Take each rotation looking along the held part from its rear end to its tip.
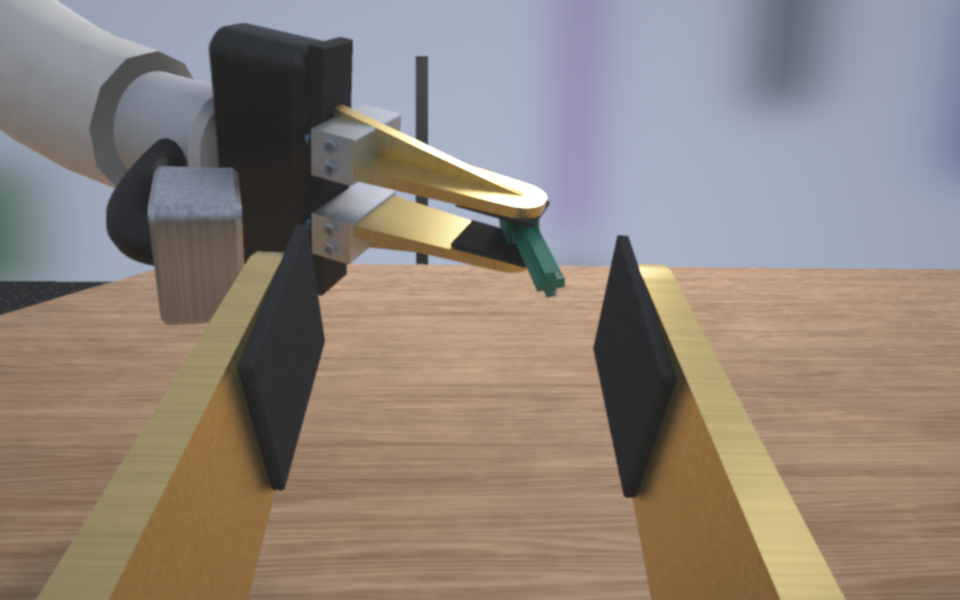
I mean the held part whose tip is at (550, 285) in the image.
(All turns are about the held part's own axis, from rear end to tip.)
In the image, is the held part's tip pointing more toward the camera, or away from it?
toward
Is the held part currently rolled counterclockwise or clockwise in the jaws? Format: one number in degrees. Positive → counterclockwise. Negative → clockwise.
-14
